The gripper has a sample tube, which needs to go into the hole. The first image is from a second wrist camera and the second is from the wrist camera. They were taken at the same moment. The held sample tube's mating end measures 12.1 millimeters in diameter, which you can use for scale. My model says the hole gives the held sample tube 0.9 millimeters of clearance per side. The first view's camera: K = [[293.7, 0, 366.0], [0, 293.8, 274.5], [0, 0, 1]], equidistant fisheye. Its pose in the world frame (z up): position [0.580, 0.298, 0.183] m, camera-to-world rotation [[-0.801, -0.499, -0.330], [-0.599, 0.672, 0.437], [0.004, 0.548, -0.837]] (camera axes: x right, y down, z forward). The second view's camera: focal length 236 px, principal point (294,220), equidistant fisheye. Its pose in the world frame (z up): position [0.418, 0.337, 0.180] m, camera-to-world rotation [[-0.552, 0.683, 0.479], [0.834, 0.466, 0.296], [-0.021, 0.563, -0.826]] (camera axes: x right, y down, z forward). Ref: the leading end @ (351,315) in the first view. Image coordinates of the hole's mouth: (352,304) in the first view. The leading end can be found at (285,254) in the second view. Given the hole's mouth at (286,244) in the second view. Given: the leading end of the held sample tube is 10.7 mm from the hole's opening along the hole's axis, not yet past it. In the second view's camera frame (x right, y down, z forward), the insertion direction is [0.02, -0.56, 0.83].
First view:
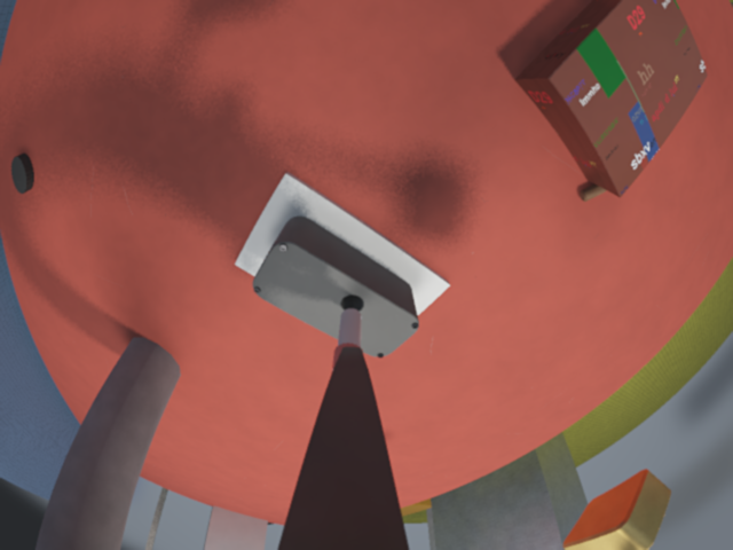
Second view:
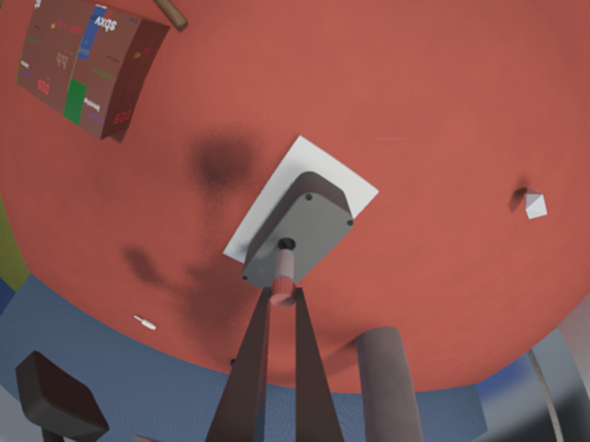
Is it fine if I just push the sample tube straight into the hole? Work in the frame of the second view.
Yes. It's lined up and straight, so slide it straight in.
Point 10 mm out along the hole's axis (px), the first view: (351,315)
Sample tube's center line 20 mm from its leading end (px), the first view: (349,340)
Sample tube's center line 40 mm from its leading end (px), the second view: (282,299)
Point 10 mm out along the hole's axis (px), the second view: (285,253)
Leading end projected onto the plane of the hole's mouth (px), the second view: (286,245)
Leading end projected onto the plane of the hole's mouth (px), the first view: (352,304)
